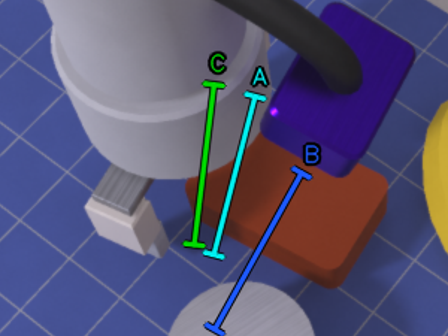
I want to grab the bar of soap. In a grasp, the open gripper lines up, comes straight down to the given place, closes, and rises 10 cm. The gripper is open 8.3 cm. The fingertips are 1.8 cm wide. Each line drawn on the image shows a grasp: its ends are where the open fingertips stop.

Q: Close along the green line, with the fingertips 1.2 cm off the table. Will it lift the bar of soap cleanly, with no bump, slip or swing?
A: No
